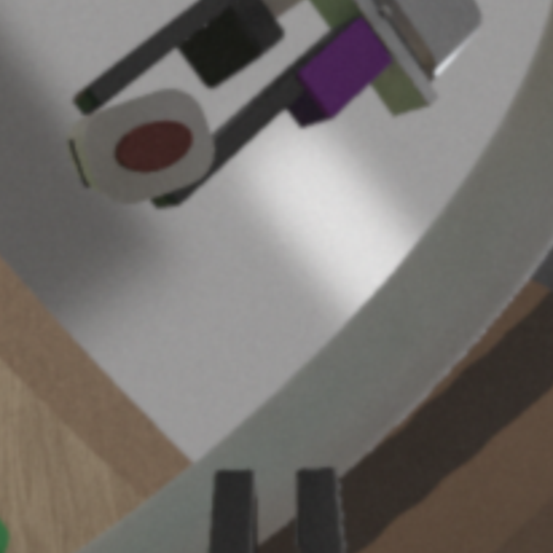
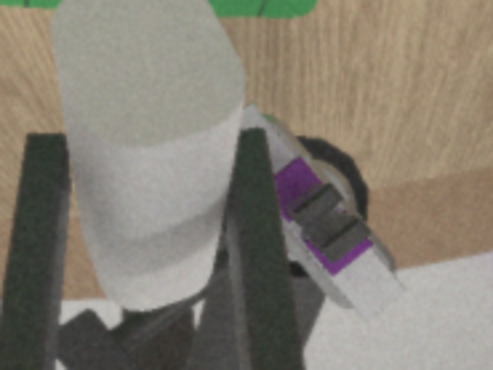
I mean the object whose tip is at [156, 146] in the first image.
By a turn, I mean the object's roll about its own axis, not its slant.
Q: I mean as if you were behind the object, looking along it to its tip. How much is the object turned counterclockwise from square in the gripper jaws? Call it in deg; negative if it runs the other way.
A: 19.0
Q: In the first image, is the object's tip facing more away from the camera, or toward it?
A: Toward
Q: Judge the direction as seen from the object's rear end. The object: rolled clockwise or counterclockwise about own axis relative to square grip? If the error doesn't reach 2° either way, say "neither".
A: Counterclockwise
